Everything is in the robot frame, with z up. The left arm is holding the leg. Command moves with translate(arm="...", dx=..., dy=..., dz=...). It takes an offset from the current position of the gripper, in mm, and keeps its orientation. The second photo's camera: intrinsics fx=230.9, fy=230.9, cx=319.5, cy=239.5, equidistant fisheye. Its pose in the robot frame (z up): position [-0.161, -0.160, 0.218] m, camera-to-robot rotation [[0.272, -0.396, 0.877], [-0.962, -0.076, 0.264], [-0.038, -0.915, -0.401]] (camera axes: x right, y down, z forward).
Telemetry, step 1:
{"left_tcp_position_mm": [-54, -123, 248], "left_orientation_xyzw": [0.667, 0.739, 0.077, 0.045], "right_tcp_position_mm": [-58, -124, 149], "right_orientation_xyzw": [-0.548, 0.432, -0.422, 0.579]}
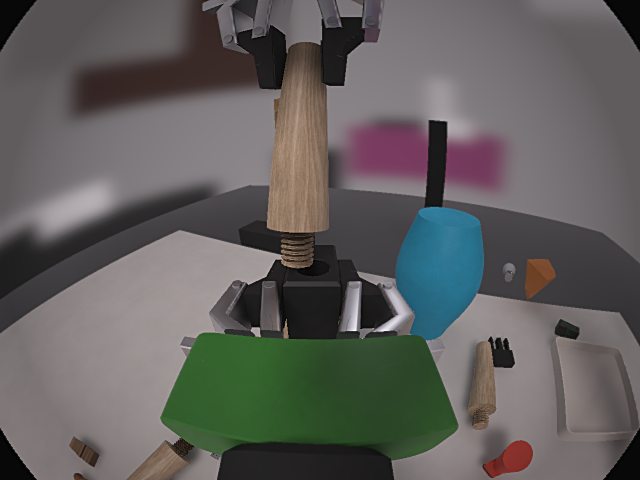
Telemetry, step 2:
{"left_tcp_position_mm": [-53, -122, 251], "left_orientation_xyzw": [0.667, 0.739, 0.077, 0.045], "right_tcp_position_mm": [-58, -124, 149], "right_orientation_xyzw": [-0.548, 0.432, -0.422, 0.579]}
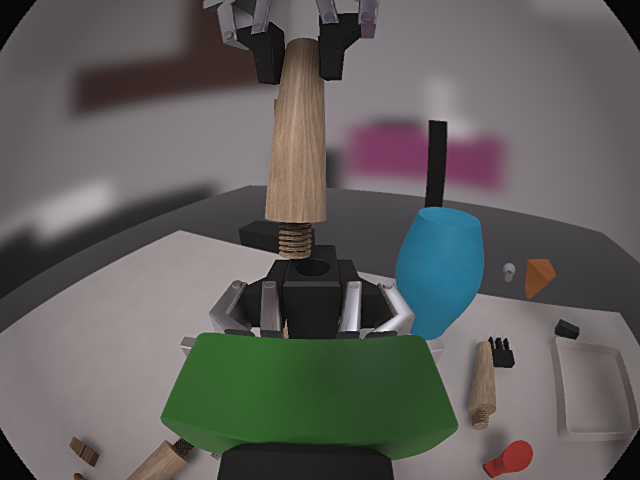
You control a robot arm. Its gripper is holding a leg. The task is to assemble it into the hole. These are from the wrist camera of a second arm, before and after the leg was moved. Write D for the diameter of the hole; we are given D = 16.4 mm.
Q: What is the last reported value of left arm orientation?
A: [0.667, 0.739, 0.077, 0.045]
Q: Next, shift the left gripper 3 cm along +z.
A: translate(arm="left", dx=0, dy=0, dz=30)
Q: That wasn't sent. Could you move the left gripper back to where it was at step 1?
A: translate(arm="left", dx=-1, dy=-1, dz=-3)
